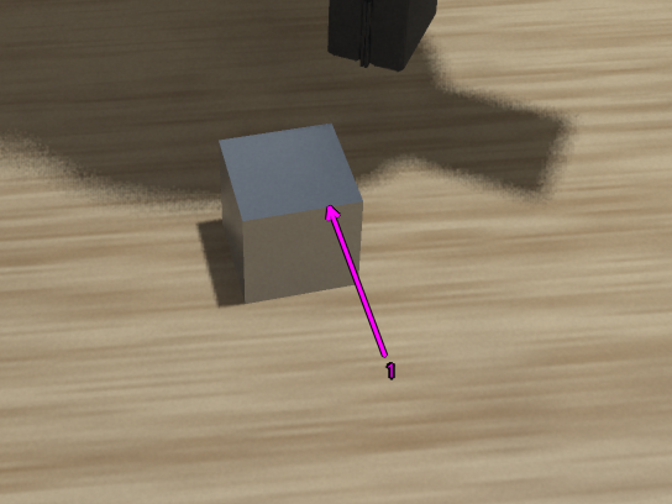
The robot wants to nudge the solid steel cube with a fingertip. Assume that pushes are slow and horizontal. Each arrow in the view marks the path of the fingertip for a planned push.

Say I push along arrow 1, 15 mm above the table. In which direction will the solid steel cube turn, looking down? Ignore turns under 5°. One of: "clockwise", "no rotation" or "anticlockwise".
anticlockwise
